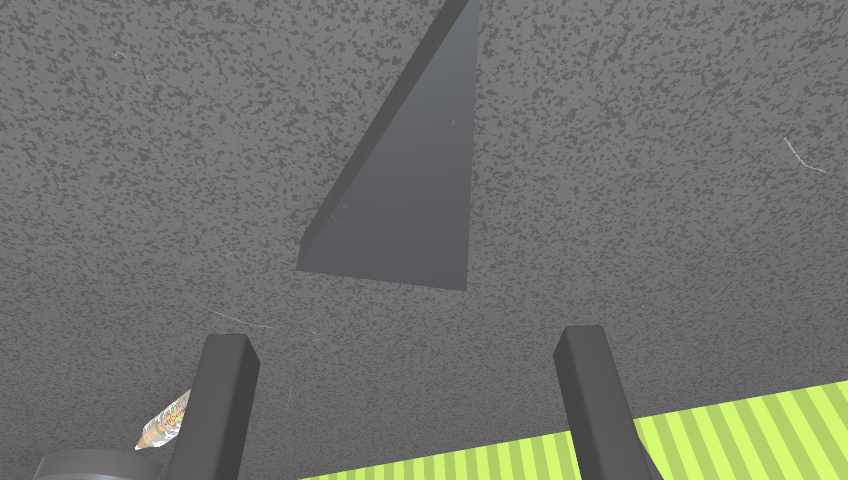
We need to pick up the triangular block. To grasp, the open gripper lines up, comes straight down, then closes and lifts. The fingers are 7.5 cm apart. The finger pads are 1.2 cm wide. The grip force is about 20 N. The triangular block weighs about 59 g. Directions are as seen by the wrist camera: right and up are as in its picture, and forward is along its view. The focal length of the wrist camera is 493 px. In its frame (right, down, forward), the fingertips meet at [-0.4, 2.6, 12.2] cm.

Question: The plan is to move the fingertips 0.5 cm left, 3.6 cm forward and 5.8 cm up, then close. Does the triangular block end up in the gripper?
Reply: Yes.
